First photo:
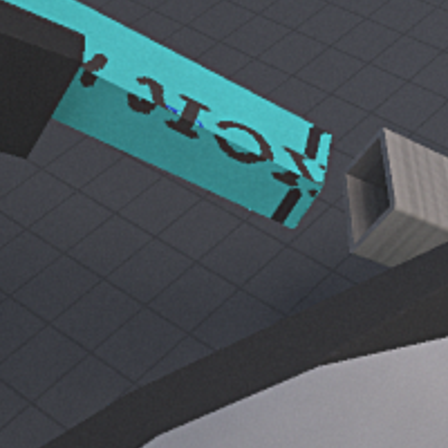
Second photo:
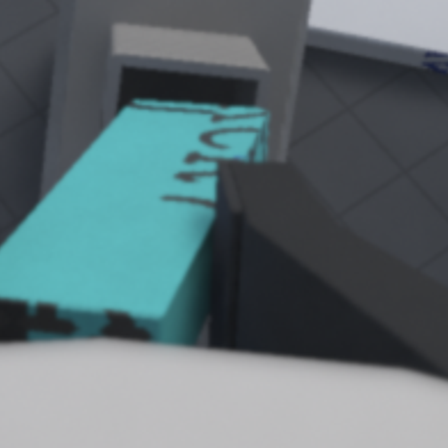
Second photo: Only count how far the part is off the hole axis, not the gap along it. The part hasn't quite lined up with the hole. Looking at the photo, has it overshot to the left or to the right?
It has overshot to the right.

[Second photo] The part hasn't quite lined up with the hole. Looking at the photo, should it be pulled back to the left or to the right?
It should be pulled back to the left.

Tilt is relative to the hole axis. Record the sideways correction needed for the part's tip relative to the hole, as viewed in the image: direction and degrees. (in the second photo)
Left, 14°

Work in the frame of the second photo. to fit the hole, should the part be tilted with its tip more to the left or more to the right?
left

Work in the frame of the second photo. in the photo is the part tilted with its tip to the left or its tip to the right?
right

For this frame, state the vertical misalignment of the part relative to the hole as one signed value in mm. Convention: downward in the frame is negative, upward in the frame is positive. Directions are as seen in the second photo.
-2.0 mm

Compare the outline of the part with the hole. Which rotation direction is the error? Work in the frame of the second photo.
Counterclockwise

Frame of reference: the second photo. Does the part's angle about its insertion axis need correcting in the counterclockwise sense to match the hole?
No.

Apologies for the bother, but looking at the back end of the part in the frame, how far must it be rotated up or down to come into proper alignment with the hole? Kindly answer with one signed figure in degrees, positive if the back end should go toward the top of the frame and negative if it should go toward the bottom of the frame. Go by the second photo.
+4°

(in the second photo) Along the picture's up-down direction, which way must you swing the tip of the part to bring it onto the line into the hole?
Downward
